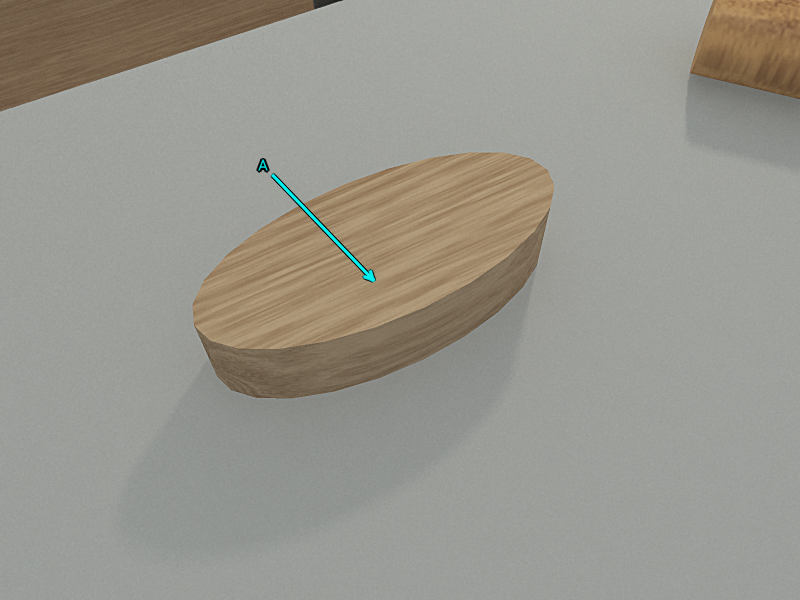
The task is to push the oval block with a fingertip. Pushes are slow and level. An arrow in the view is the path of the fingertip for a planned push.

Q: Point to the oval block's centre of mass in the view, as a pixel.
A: [383, 272]
